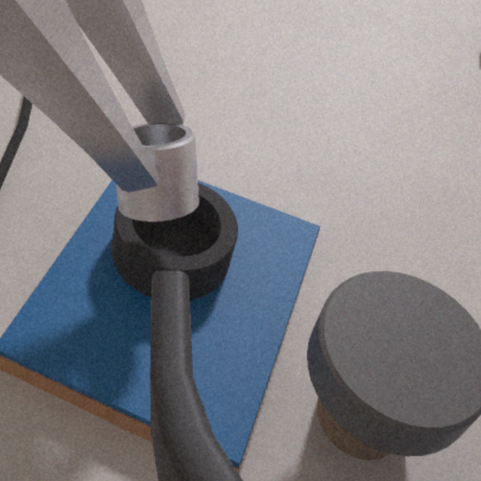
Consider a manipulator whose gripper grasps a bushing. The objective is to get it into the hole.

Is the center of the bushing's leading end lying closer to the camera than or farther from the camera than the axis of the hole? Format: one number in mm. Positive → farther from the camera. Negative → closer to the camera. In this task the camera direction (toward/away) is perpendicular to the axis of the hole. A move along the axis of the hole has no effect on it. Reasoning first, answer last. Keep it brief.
Leading end at (158, 203), hole at (176, 220)
Gap along the axis ≈ 15.6 mm
Pushed straight in, it lands at (152, 240)
Its miss has a component of 23.3 px closer to the camera
Scale that way ≈ 2.56 px/mm
Offset = 23.3 / 2.56 = 9.1 mm
So: -9.1
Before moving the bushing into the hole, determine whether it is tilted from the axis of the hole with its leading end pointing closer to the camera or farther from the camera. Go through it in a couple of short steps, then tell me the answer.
If it were straight, the bushing would be seen about 43° from end-on
It's seen about 66° from end-on
Its back end leans 66 - 43 = 23° farther from the camera, so its leading end points closer to the camera
So: closer
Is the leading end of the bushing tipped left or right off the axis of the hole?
right
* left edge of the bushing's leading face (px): (118, 204)
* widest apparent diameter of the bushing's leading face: 80 px
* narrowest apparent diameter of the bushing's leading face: 33 px
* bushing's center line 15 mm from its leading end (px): (154, 152)
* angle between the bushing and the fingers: 27°
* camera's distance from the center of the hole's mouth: 21.4 cm
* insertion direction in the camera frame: [-0.11, 0.75, 0.65]
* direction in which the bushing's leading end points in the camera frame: [0.07, 0.95, 0.30]
